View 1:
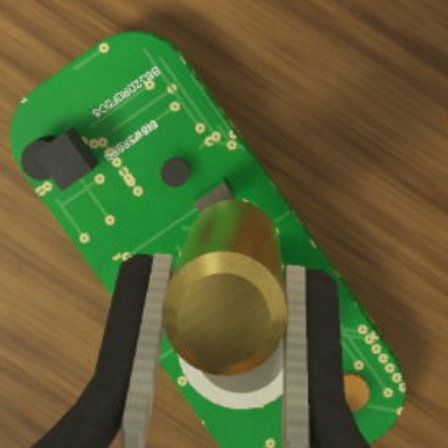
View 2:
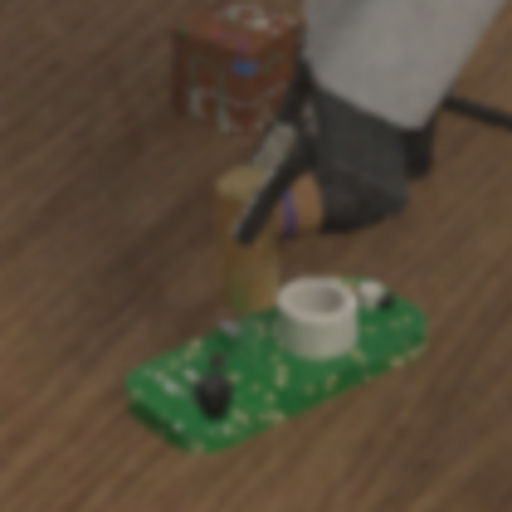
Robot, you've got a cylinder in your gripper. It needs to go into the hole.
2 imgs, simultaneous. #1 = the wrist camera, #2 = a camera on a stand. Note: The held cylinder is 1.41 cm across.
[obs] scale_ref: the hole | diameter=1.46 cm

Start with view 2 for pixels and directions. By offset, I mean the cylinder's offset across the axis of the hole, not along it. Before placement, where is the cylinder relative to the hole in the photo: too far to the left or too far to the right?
It's too far to the left.

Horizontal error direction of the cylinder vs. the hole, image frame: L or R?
L

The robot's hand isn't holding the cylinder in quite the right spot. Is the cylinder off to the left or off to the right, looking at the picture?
It's off to the left.

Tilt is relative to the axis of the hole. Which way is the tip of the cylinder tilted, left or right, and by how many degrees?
Right, 3 degrees

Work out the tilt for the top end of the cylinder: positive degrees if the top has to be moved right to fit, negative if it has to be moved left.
+3°

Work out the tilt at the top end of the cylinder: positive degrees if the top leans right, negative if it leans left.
-3°

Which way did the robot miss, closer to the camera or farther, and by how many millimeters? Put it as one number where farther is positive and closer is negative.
-3.1 mm

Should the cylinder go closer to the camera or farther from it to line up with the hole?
Farther
